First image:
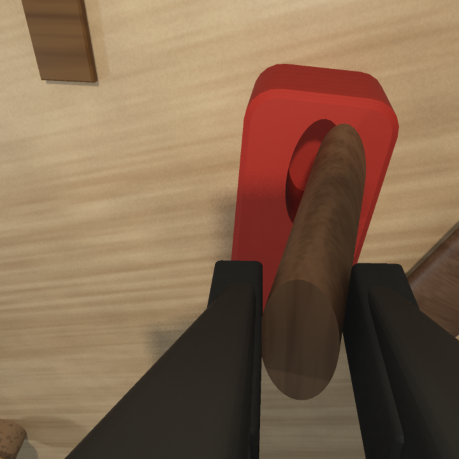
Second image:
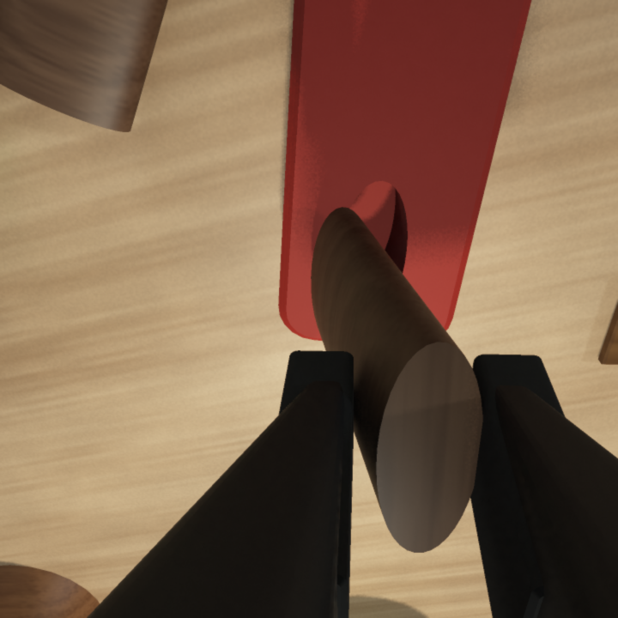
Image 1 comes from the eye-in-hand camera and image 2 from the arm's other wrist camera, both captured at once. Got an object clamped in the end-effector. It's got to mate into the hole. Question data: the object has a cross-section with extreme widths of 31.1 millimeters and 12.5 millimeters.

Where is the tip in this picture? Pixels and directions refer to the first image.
(337, 183)

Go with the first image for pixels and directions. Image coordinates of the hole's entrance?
(313, 179)

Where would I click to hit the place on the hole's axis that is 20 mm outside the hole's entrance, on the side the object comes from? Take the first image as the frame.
(314, 222)

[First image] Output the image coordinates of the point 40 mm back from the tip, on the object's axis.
(307, 309)

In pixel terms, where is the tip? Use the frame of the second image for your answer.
(343, 286)

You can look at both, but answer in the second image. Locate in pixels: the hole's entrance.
(370, 260)

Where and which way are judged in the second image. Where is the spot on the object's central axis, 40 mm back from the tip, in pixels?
(407, 415)

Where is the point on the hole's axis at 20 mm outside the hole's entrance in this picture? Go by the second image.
(378, 314)

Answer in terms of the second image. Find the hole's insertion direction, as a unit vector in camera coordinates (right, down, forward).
[0.03, -0.53, 0.85]

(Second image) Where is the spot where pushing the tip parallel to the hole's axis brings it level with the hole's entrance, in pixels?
(342, 271)

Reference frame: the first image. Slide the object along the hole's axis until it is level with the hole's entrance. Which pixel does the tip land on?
(336, 171)

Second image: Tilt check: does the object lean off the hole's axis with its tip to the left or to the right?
Left

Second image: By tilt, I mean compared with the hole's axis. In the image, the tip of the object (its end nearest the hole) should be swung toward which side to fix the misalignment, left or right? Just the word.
right

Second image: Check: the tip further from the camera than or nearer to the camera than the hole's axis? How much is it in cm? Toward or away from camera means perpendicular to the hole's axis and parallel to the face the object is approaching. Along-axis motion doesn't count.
Further, 0.18 cm

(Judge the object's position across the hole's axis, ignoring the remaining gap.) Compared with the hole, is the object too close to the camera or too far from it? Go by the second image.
Too far

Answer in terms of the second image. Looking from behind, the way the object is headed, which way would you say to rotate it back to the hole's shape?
Clockwise.

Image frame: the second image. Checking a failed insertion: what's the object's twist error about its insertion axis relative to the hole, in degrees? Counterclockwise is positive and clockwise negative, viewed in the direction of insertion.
6.5°

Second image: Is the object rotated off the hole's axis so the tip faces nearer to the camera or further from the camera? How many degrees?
Further, 3.7 deg
